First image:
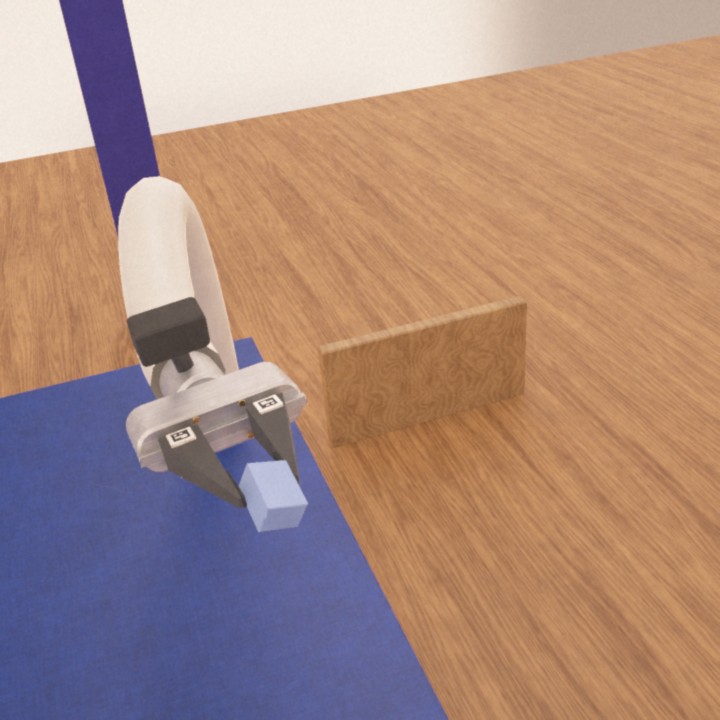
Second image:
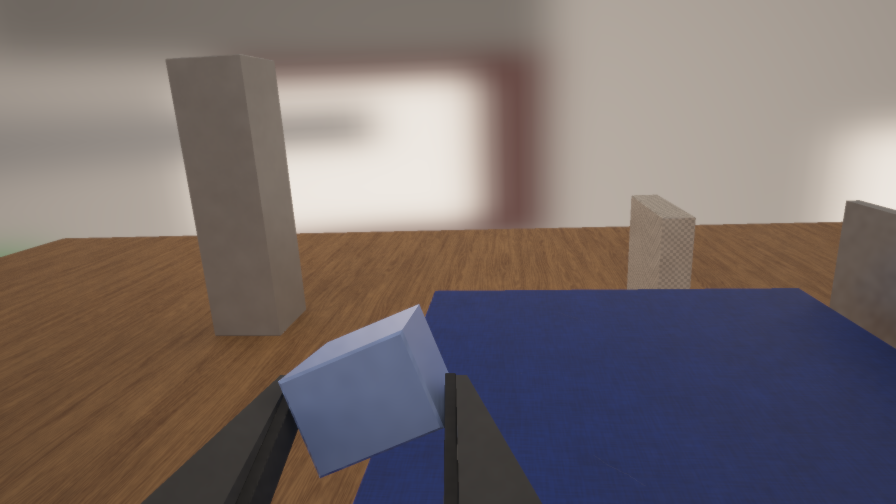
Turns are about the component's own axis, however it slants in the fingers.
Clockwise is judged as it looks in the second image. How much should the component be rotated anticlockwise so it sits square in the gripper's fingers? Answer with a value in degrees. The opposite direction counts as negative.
-23

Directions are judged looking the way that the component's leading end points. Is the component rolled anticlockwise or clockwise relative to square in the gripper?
Anticlockwise
